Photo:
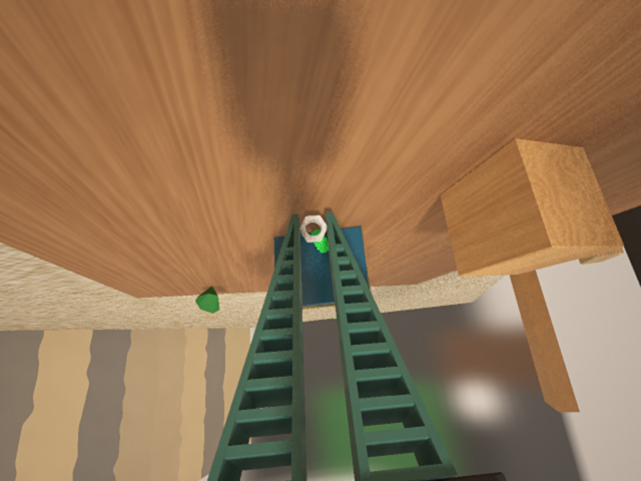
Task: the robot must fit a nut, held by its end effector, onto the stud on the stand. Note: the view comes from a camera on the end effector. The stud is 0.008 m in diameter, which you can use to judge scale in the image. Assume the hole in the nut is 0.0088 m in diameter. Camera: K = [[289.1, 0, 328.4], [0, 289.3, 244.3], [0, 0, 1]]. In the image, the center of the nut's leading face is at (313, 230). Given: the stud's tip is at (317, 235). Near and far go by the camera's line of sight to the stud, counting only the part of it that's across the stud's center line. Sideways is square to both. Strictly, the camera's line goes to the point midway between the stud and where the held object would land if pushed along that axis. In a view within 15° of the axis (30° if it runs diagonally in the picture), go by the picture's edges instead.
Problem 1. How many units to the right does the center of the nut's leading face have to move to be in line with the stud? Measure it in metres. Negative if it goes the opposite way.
+0.0008
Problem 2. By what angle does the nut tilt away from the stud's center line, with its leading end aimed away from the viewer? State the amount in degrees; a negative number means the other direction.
+14
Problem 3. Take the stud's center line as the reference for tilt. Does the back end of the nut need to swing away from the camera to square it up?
Yes
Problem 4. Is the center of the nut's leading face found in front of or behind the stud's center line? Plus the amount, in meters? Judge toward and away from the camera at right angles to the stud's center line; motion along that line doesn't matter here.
Behind, 0.0006 m
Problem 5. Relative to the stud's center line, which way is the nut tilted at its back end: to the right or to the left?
Right
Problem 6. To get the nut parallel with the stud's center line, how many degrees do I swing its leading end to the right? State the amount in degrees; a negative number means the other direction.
+8
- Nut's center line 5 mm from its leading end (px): (313, 228)
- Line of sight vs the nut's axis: 11°
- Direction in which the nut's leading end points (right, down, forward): [-0.10, 0.14, 0.99]
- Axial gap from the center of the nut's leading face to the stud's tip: 0.0090 m
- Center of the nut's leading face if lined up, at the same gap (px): (314, 230)
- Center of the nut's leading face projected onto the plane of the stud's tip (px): (315, 235)
